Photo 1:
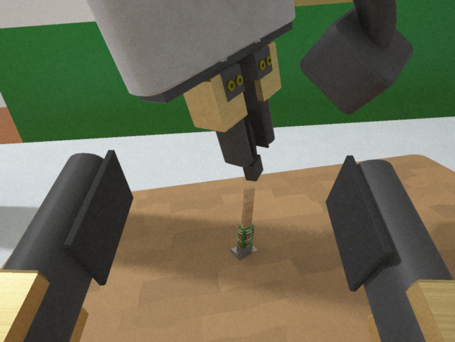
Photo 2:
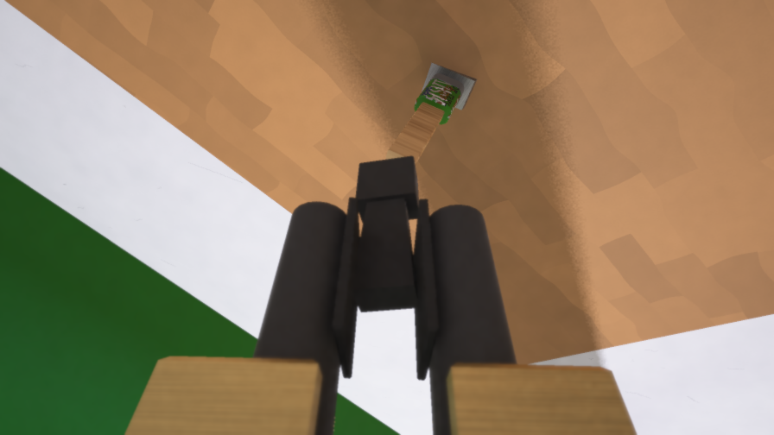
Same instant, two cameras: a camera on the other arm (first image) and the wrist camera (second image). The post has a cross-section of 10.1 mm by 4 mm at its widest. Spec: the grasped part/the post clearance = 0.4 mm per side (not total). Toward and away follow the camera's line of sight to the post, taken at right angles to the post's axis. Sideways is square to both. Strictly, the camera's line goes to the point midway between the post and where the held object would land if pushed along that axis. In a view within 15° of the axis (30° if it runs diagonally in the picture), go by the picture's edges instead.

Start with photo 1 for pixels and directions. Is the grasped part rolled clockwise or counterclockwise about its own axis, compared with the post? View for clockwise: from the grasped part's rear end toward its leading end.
counterclockwise
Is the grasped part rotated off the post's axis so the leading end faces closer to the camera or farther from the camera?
farther
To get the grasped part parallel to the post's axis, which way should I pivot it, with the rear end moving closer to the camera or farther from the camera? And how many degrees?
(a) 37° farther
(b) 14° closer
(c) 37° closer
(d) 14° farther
d
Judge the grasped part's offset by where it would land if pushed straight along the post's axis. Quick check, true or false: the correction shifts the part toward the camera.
False
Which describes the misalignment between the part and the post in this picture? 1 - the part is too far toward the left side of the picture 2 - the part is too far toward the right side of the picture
2
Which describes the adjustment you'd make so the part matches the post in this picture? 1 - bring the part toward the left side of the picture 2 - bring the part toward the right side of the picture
1
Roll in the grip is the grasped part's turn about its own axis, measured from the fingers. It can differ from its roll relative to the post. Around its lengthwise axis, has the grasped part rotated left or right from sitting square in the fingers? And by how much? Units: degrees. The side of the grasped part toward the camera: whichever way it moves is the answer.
11° right
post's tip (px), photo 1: [249, 188]
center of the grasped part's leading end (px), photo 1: [254, 175]
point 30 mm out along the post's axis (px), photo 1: [252, 155]
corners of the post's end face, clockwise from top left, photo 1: [243, 188], [252, 185], [255, 187], [246, 190]
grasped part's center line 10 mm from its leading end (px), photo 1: [252, 165]
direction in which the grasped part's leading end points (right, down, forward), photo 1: [0.24, 0.80, 0.56]
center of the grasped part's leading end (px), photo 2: [388, 171]
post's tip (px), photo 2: [400, 160]
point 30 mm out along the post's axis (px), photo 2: [365, 215]
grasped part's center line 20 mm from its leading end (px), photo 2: [387, 221]
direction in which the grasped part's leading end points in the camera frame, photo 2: [0.02, -0.73, 0.68]
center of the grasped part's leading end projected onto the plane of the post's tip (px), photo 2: [404, 148]
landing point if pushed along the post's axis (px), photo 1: [253, 190]
